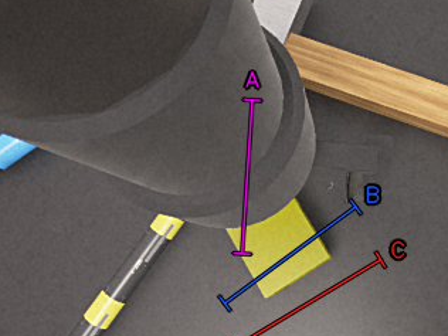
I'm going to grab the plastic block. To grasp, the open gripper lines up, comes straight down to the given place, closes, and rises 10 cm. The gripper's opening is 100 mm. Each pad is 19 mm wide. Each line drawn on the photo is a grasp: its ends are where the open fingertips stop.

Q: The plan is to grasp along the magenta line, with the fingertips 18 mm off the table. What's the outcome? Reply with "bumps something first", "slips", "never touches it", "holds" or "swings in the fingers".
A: bumps something first
